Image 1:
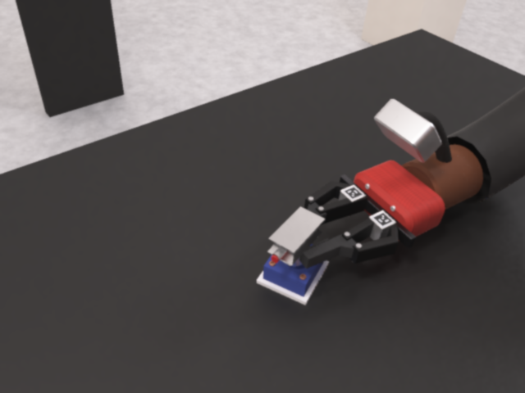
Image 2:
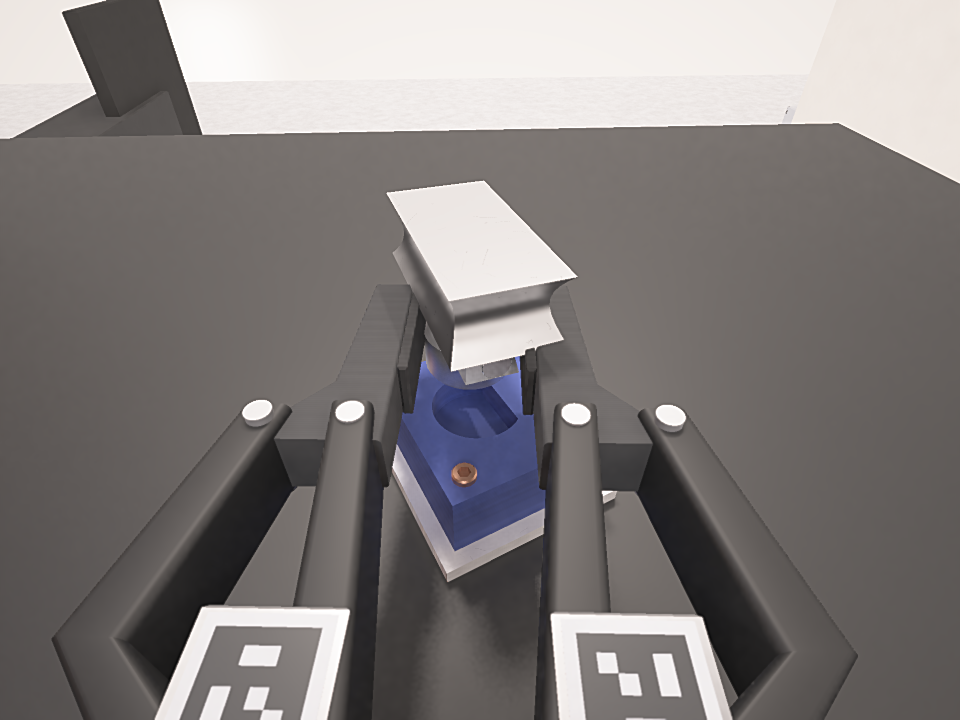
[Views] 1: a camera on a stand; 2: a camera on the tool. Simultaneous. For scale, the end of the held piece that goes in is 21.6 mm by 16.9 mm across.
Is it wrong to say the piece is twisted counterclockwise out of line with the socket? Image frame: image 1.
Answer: Yes

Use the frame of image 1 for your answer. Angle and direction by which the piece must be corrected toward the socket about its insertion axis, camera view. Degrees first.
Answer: 8.0° counterclockwise

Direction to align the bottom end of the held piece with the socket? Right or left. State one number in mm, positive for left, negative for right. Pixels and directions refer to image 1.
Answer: -3.4

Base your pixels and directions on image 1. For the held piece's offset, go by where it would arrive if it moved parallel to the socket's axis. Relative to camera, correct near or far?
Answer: Far

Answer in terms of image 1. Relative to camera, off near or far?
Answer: Near

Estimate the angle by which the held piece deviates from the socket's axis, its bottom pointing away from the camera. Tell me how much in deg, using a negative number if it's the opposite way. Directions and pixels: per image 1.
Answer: -0.2

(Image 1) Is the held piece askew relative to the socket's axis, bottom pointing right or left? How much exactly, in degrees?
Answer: right, 0.6°

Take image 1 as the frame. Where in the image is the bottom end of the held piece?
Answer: x=293, y=257

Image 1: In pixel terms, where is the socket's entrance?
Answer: x=297, y=259

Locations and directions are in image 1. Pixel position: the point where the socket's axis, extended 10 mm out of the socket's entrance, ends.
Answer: x=298, y=251

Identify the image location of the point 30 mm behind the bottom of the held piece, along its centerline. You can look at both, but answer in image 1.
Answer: x=296, y=233

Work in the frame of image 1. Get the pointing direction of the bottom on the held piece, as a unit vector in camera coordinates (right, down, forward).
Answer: [-0.05, 0.75, 0.66]

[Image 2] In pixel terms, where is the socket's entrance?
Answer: x=476, y=404

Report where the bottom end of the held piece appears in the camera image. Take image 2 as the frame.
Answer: x=469, y=361

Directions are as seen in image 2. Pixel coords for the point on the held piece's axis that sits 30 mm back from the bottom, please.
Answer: x=469, y=253

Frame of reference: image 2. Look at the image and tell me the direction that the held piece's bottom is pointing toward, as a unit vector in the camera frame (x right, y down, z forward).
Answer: [-0.01, 0.77, 0.64]

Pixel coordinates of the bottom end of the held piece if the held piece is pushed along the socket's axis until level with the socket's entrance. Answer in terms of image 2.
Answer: x=469, y=386

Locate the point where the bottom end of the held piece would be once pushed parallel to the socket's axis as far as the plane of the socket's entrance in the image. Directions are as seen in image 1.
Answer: x=292, y=263
